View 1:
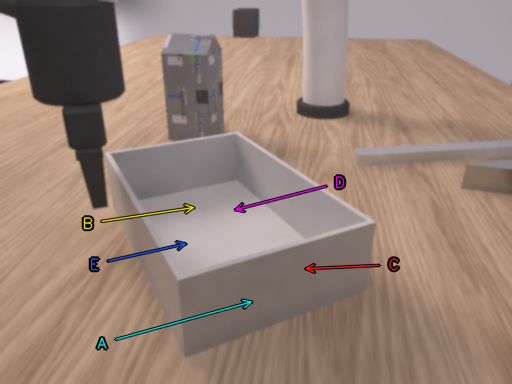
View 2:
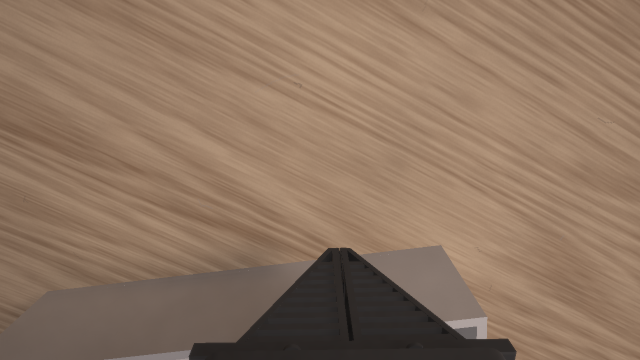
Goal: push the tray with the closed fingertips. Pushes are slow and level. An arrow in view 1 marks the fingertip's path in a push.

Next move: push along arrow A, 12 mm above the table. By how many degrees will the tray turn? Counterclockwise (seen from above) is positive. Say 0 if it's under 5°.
21

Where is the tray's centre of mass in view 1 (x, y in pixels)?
(219, 222)
